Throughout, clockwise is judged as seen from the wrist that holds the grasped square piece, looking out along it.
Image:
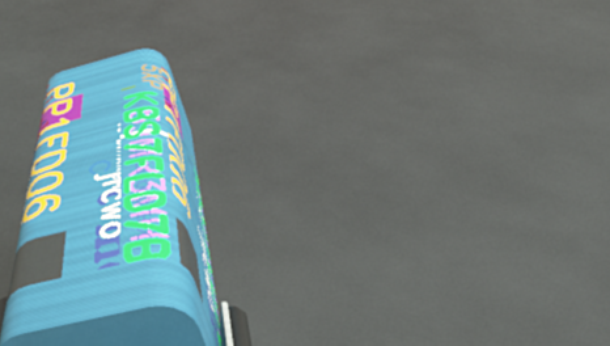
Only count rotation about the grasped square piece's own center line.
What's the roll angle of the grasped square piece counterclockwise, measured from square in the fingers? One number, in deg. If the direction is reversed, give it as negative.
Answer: 18
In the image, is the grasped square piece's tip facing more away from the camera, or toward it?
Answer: Away
